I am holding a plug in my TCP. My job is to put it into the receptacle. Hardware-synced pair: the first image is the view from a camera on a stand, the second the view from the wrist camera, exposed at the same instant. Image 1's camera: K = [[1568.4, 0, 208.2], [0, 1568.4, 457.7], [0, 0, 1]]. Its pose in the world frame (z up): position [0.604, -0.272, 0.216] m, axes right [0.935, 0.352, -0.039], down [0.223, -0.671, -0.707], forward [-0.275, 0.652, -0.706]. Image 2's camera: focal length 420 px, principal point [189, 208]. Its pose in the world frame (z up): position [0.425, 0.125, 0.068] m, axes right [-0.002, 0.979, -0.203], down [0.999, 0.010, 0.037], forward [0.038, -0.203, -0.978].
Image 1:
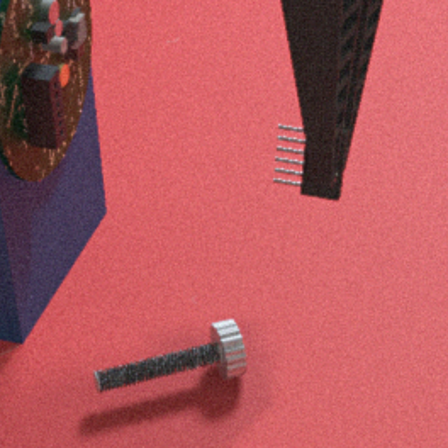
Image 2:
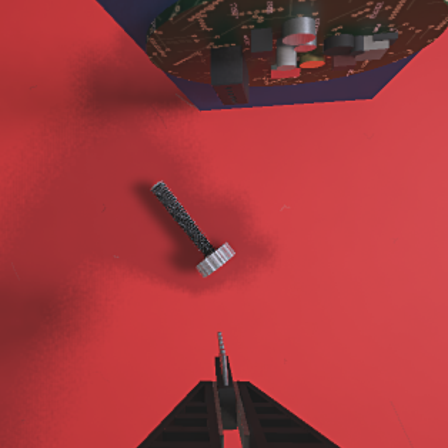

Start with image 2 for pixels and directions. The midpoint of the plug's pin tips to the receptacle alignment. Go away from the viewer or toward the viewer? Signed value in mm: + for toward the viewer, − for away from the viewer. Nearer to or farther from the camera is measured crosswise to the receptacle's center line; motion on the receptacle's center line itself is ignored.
0.7
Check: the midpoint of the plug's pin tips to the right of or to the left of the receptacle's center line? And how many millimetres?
Left, 4.9 mm
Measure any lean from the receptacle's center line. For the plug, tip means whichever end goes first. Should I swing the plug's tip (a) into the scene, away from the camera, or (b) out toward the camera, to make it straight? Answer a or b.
a
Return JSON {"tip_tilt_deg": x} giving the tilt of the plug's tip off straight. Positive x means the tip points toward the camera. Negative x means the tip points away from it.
{"tip_tilt_deg": 2}
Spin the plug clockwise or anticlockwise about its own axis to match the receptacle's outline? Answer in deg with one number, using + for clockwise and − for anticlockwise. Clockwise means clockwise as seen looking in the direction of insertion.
-11
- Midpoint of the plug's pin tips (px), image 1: [276, 153]
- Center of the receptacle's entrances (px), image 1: [58, 109]
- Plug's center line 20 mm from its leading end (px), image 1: [340, 164]
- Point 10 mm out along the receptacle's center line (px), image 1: [87, 113]
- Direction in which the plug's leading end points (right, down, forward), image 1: [-0.96, -0.20, 0.20]
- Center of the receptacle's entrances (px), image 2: [231, 95]
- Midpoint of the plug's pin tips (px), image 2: [221, 342]
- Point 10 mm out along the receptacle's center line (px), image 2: [232, 129]
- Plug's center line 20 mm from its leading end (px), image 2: [226, 406]
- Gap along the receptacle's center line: 74.0 mm
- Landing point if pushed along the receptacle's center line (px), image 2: [215, 97]
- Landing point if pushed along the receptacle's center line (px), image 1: [52, 118]
